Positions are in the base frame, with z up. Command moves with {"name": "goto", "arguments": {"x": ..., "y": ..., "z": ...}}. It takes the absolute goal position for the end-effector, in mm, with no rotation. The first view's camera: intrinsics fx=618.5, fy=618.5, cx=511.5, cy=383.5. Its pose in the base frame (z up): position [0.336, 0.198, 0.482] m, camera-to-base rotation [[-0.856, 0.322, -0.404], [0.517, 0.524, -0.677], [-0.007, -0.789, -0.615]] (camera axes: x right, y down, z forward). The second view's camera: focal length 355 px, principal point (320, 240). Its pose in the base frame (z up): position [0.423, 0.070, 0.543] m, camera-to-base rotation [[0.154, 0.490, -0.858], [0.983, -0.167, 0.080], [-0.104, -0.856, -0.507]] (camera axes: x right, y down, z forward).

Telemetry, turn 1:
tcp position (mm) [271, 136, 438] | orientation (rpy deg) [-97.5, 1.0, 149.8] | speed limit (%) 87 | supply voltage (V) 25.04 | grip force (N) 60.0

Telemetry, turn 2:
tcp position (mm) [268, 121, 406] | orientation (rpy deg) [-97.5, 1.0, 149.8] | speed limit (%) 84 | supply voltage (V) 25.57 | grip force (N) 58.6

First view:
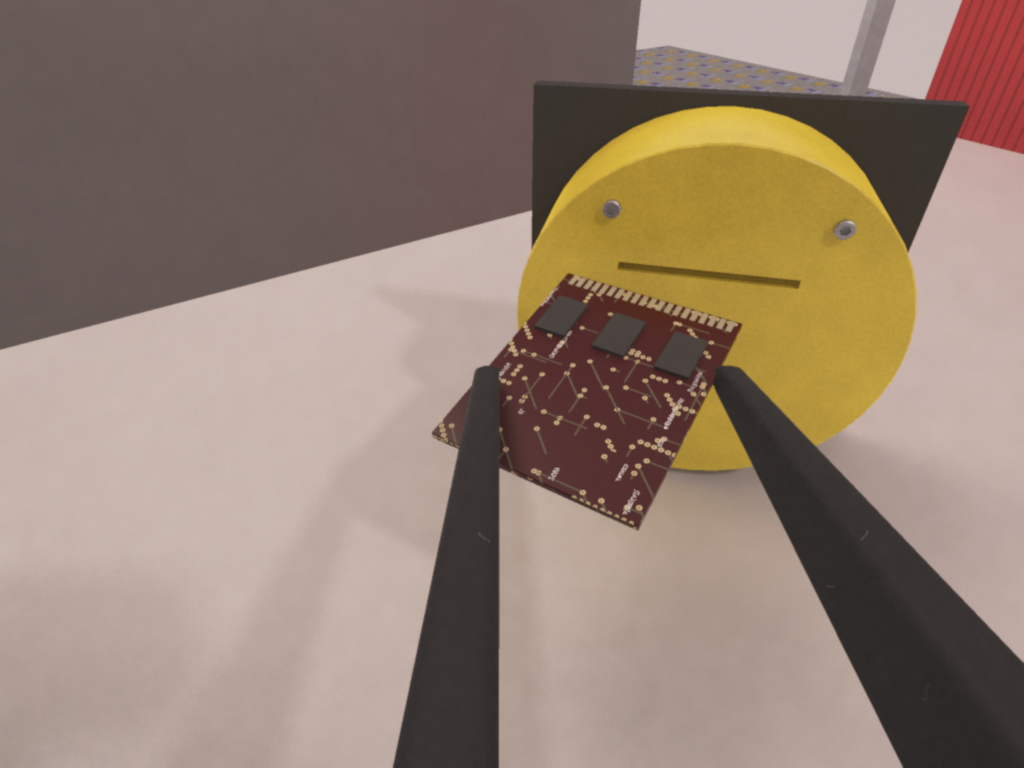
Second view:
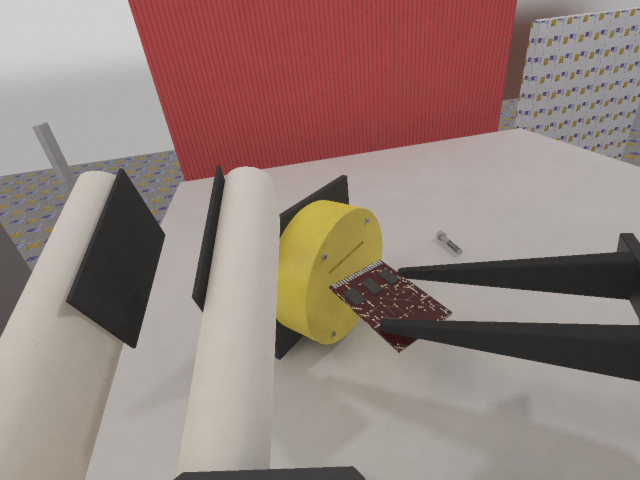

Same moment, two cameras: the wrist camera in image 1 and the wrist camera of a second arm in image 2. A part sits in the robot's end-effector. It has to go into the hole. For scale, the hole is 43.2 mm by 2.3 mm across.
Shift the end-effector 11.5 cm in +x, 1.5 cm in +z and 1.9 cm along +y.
{"name": "goto", "arguments": {"x": 383, "y": 140, "z": 421}}
